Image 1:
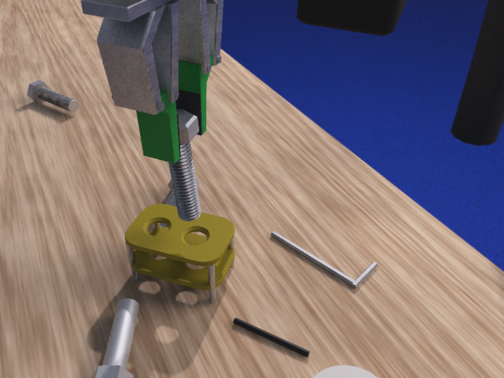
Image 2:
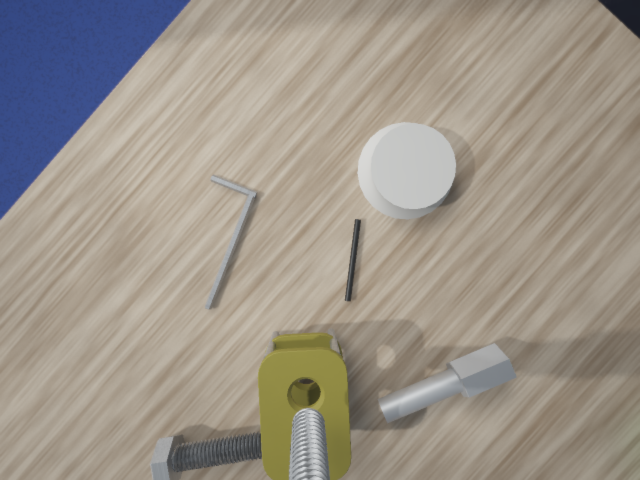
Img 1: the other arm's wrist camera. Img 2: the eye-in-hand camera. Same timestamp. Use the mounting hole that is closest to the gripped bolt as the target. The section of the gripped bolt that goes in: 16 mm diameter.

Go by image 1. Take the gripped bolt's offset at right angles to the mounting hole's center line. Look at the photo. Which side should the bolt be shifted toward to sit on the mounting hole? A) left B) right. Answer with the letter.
B
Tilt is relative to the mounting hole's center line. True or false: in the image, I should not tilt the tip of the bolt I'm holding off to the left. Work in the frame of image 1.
False
